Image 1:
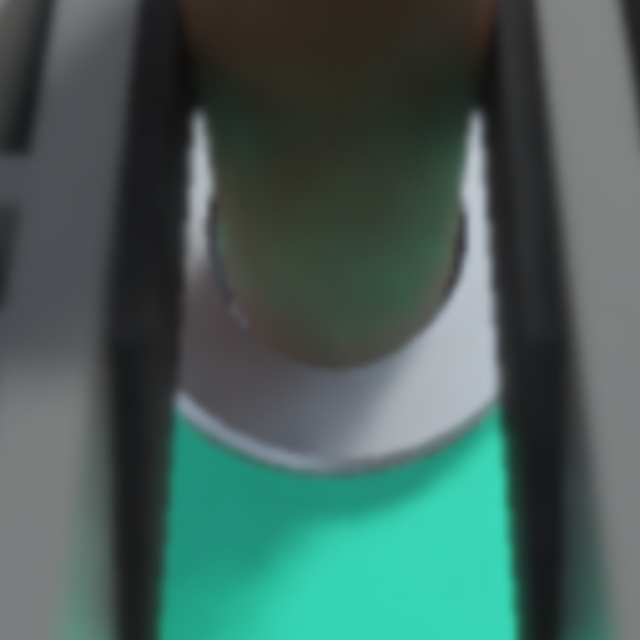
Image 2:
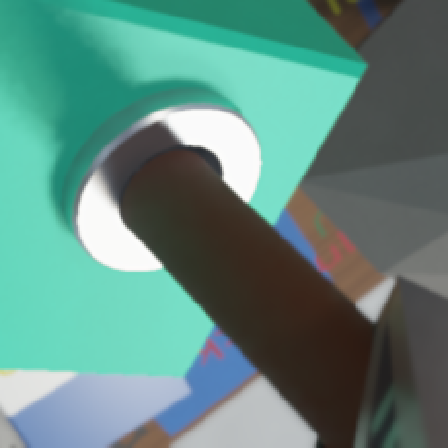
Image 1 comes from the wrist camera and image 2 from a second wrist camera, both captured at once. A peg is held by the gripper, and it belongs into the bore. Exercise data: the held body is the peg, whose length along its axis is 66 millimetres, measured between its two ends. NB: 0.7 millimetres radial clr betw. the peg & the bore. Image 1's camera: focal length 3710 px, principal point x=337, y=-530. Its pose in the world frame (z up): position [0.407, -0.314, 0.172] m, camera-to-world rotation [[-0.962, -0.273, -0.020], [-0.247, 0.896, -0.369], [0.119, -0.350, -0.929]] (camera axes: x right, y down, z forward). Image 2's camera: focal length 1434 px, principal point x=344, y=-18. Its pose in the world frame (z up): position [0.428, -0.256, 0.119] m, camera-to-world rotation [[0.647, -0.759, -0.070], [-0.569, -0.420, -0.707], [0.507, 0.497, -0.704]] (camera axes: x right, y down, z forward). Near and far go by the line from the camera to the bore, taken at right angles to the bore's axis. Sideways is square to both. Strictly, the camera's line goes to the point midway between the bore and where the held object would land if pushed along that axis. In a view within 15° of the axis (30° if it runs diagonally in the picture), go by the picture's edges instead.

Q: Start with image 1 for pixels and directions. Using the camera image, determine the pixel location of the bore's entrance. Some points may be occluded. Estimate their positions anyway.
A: x=337, y=228

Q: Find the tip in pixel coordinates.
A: x=337, y=253

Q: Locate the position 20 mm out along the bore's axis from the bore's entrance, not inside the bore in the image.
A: x=414, y=124

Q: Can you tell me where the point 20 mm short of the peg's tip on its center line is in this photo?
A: x=337, y=133

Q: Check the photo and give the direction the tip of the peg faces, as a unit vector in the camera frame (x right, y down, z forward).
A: [0.00, 0.38, 0.93]

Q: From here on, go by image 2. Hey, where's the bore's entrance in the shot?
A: x=172, y=192

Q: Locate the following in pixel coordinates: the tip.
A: x=166, y=194

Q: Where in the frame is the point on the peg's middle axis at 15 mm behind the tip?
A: x=266, y=297

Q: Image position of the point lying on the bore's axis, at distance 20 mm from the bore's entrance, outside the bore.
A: x=289, y=358

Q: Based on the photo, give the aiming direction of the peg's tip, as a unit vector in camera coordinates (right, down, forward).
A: [-0.58, -0.40, 0.71]

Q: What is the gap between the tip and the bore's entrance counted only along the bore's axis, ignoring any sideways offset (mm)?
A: 1

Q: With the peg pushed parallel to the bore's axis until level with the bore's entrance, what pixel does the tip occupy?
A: x=162, y=189

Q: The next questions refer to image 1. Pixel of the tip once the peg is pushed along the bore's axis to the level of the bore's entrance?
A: x=335, y=256

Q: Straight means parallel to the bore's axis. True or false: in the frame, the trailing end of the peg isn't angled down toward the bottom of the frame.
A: True

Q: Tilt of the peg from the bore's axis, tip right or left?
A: right

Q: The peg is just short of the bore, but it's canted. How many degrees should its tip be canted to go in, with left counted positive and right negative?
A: +7°

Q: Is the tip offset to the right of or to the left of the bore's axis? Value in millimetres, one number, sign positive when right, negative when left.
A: 0

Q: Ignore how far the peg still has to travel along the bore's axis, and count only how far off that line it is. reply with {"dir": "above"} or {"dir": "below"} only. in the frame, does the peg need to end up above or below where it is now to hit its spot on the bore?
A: {"dir": "above"}

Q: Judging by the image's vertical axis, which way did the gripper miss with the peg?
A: Down

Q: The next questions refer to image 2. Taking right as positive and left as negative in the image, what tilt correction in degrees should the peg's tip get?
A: 7°

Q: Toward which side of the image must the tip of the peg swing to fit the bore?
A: Right

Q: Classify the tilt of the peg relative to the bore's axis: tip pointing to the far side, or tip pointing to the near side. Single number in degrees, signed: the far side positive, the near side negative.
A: 3
